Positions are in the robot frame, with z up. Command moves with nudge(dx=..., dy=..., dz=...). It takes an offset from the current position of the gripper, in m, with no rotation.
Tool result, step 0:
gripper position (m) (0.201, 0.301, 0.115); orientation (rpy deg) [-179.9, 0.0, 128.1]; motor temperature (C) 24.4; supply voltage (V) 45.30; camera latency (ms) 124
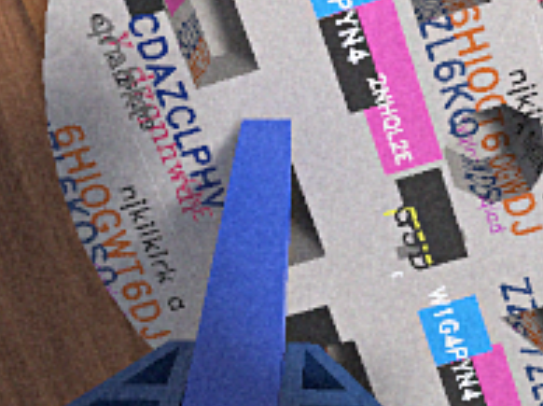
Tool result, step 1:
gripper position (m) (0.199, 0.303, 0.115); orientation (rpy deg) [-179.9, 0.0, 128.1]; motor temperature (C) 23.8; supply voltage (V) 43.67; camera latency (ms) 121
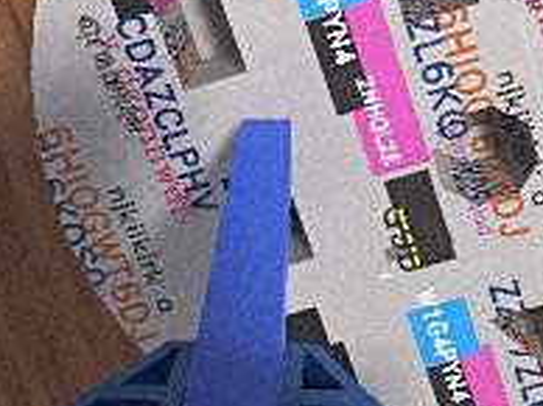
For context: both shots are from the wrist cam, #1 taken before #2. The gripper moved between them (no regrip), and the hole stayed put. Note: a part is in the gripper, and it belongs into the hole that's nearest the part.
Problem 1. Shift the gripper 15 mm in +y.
nudge(dx=0.000, dy=0.015, dz=0.000)
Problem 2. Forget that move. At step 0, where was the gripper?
(0.201, 0.301, 0.115)
